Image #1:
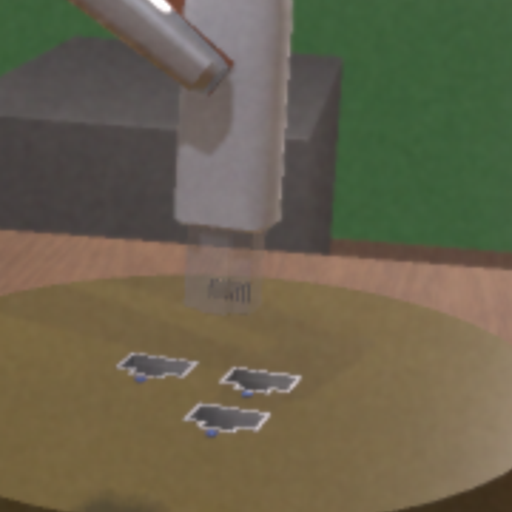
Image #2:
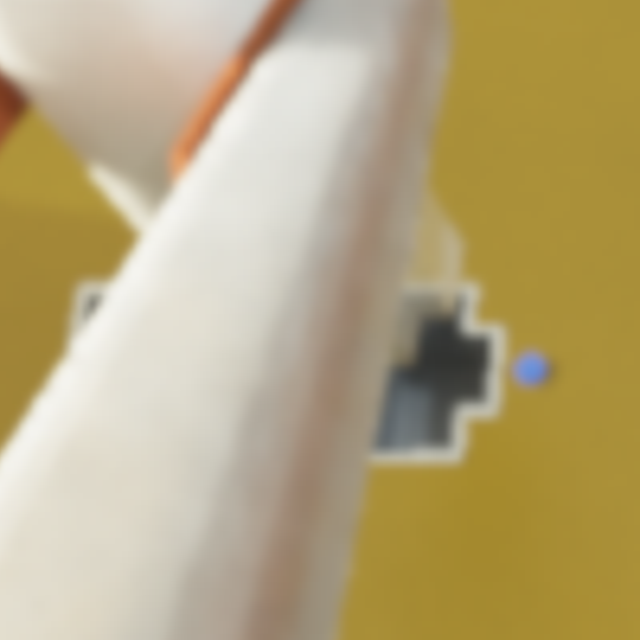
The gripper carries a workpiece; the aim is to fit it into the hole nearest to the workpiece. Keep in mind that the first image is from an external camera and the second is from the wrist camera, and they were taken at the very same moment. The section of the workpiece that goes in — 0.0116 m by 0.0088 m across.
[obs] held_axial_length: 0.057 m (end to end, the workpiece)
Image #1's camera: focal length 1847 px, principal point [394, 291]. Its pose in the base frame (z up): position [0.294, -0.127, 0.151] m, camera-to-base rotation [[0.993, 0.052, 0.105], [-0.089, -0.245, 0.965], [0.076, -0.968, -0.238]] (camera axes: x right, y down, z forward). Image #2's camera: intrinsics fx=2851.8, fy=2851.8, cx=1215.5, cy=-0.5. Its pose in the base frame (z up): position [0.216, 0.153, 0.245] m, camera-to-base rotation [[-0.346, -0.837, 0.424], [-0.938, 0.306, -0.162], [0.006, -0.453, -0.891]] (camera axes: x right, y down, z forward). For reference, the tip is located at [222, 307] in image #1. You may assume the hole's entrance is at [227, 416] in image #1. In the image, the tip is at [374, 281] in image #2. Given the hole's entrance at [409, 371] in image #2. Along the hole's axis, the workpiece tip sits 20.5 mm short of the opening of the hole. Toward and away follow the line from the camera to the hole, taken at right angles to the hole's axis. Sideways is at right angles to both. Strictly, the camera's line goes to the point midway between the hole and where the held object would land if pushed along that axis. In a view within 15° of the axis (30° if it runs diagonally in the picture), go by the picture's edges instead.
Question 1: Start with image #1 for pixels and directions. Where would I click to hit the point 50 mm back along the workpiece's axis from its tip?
[238, 14]
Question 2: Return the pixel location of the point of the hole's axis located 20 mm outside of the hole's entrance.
[231, 308]
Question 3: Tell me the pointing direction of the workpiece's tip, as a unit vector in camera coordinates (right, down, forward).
[-0.07, 0.97, 0.24]
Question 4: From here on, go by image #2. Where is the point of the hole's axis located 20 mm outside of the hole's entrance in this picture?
[357, 268]
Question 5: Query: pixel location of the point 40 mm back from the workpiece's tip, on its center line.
[184, 5]
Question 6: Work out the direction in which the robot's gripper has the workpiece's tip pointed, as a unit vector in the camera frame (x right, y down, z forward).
[-0.01, 0.45, 0.89]
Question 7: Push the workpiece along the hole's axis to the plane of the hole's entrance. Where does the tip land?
[426, 386]
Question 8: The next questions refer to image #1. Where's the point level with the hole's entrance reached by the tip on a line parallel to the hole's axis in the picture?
[219, 418]
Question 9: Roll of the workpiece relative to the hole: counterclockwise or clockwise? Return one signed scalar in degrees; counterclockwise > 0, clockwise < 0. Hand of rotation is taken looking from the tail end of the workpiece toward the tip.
-2
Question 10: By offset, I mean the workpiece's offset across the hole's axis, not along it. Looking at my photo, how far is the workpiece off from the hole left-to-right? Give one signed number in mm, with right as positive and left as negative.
-1.5 mm
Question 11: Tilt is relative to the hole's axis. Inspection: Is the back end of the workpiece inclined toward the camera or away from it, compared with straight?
The back end is inclined 4° away from the camera.
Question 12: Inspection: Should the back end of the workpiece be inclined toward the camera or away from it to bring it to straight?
The back end should be inclined 4° toward the camera.
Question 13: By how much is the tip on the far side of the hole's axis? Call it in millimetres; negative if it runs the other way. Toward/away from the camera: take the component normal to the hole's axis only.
-0.9
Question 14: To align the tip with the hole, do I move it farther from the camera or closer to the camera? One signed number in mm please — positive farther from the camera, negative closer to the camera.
0.9
